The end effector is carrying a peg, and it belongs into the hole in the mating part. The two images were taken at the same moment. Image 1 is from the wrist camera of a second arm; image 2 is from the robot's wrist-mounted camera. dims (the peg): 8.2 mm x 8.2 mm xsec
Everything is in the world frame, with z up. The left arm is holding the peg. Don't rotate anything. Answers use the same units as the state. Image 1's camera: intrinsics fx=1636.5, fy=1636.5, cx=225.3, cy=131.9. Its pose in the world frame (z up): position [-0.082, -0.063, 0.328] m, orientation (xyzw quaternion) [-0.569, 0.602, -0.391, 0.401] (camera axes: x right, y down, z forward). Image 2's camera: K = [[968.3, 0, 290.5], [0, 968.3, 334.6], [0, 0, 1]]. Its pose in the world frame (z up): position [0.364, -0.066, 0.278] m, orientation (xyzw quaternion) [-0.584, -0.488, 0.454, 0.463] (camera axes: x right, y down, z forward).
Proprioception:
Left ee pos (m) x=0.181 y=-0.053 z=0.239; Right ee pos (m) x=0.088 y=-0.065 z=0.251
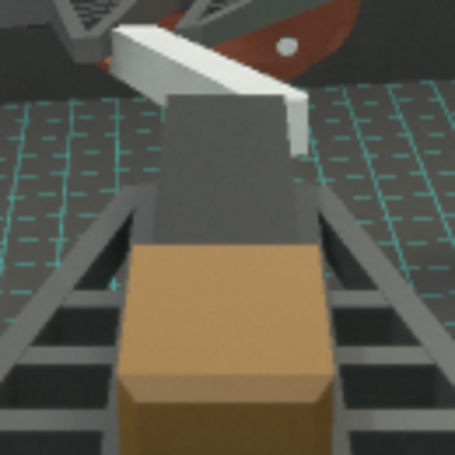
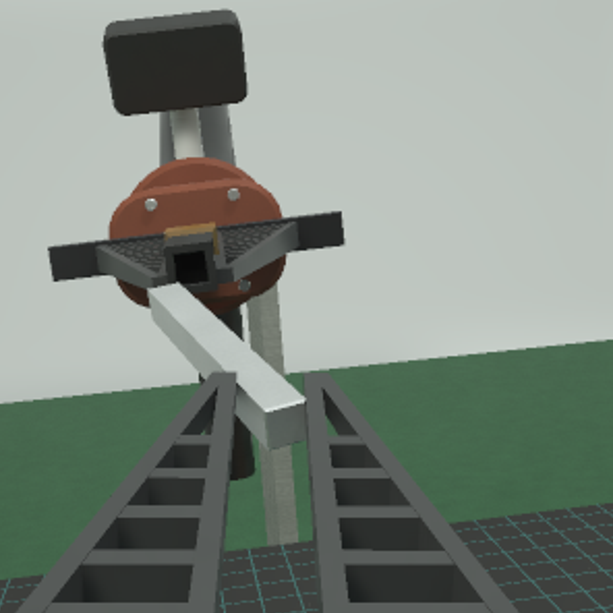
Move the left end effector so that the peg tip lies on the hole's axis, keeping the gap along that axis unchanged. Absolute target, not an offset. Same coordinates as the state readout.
x=0.181 y=-0.046 z=0.245
